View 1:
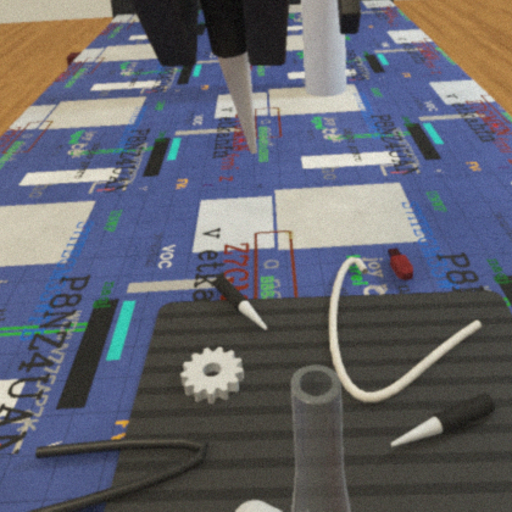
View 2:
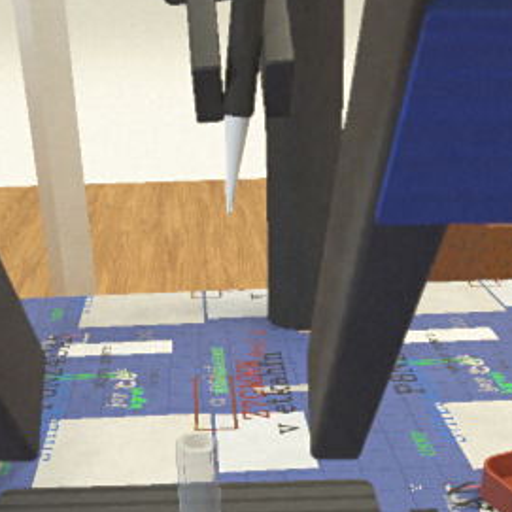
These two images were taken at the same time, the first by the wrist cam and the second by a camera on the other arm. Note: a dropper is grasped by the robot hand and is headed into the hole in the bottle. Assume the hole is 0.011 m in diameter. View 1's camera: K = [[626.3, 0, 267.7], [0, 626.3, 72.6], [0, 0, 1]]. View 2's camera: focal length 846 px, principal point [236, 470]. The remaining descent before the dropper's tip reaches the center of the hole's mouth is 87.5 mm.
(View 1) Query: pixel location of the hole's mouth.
[315, 382]
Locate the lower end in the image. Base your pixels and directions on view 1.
[253, 152]
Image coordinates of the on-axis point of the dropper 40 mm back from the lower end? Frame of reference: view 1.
[225, 19]
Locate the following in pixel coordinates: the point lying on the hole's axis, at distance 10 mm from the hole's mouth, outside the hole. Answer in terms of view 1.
[314, 358]
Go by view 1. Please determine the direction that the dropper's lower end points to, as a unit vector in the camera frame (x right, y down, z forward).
[0.18, 0.91, 0.37]
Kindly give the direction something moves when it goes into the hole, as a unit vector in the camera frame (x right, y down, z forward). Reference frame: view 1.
[0.06, 0.95, 0.31]
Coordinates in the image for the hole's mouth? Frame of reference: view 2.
[196, 441]
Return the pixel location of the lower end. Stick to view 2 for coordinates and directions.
[229, 212]
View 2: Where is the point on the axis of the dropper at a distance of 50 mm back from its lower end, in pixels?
[243, 52]
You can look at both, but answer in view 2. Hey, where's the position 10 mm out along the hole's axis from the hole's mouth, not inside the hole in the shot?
[195, 418]
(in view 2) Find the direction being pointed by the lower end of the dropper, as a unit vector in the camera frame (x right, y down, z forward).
[-0.10, 0.89, 0.44]
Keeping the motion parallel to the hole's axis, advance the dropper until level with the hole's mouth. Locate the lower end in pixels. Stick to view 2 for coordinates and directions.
[234, 434]
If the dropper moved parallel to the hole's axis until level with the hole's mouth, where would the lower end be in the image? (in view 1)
[270, 396]
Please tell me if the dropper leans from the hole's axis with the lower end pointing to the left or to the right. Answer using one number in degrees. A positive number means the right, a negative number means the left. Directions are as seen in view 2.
-6.9
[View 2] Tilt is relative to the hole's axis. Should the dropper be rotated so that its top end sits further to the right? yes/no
no
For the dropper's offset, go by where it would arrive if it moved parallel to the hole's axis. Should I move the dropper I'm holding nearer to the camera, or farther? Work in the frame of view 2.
I should move it nearer.
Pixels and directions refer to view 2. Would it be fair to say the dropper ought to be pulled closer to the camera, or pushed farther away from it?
pulled
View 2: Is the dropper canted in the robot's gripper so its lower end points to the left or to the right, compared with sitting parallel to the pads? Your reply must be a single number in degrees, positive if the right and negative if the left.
-9.7
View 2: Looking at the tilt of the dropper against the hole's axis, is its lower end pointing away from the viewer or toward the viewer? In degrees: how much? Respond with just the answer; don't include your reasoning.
toward, 4.1°
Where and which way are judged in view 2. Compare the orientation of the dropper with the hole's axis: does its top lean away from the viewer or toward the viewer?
away
